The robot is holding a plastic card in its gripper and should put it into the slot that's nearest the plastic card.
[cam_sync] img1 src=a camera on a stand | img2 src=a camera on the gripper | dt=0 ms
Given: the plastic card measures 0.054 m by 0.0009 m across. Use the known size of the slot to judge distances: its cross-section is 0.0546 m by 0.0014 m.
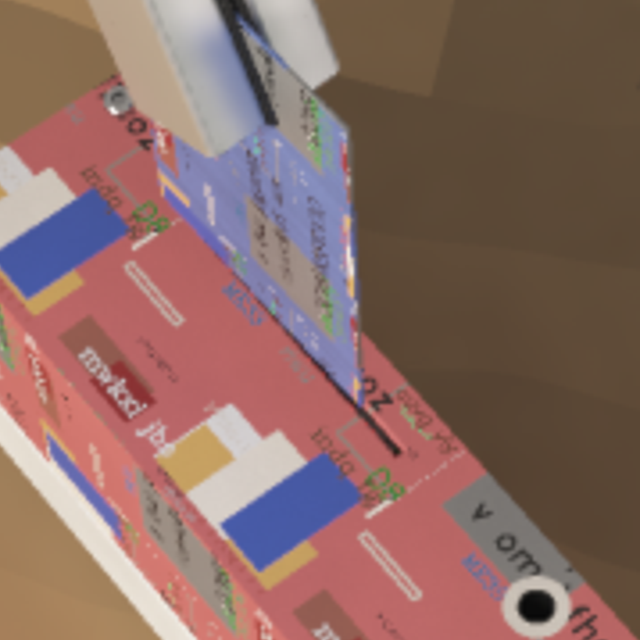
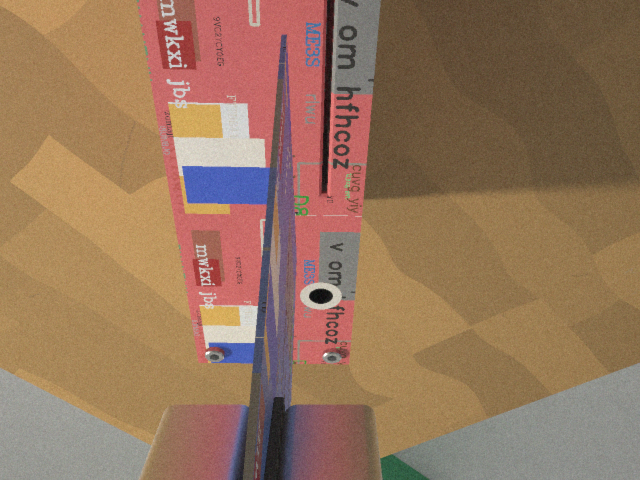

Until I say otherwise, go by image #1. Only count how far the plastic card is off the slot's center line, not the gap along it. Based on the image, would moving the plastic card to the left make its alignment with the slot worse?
Yes
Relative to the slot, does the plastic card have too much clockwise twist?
No.
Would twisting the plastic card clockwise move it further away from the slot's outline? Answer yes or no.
No
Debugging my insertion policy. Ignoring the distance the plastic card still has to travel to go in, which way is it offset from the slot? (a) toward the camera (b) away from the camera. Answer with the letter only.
a
